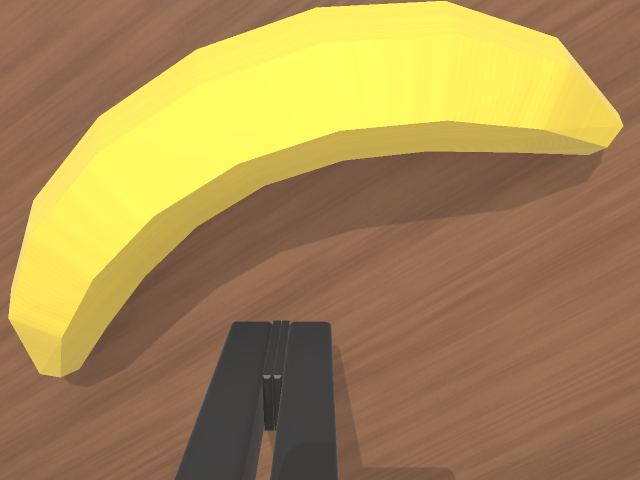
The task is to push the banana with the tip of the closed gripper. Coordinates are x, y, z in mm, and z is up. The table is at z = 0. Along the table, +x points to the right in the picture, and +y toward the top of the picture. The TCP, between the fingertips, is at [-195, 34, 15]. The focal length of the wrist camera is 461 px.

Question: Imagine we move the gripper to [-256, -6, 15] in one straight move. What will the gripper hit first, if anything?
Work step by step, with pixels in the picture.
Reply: Path of the gripper's tip: [282, 343] to [78, 461]
Height above the table: 15 mm to 15 mm
Nothing is in the way.
Answer: Nothing

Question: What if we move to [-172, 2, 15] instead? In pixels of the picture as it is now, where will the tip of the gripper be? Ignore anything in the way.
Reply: [365, 439]

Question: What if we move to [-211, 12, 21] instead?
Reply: [222, 425]

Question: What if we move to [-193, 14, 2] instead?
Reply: [293, 377]
